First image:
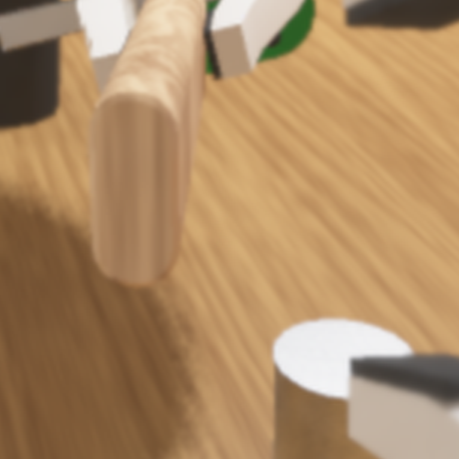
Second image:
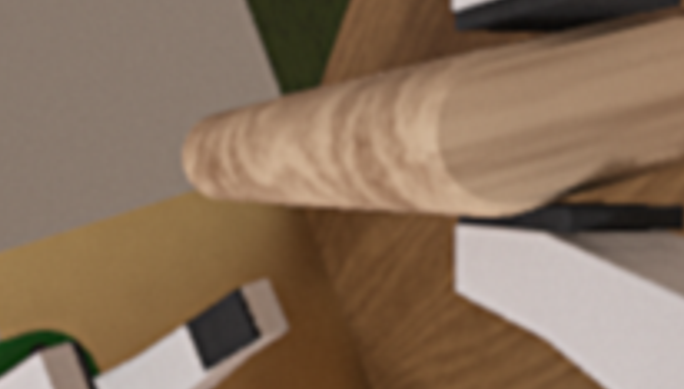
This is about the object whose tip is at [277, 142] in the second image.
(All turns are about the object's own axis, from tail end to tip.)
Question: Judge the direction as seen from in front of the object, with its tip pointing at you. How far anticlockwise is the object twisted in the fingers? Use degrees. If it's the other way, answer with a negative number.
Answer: -14

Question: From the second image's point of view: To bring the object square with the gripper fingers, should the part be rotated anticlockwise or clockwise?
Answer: clockwise
